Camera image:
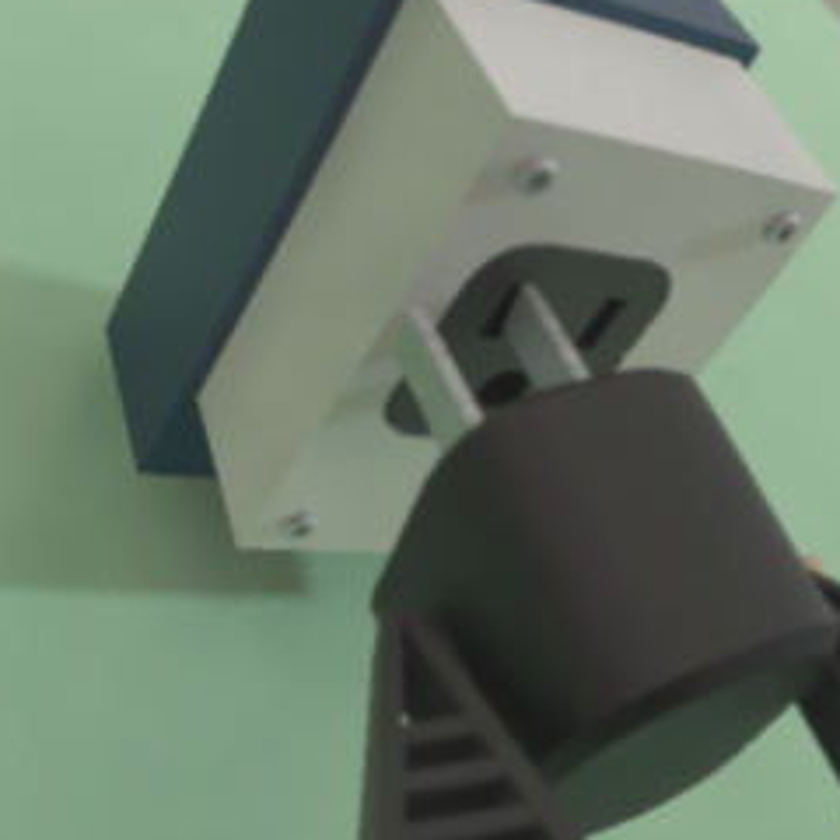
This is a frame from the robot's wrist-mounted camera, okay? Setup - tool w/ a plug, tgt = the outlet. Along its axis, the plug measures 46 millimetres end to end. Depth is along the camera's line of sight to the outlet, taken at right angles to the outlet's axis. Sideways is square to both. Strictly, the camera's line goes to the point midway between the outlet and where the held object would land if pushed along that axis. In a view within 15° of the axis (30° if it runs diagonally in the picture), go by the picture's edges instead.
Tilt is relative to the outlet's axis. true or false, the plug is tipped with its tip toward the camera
true
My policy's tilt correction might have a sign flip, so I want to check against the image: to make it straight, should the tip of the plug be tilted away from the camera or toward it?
The tip should be tilted away from the camera.
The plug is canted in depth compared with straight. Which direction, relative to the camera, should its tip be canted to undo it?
Away from the camera
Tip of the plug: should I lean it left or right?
Right.
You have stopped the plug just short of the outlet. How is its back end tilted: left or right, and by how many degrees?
Right, 4°
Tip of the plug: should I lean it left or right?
Right.
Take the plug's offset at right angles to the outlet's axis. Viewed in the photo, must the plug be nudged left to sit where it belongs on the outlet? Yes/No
No
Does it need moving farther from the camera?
Yes.
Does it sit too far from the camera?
No.
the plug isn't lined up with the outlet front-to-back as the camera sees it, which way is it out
forward, toward the camera
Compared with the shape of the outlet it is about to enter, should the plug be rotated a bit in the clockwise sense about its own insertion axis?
Yes
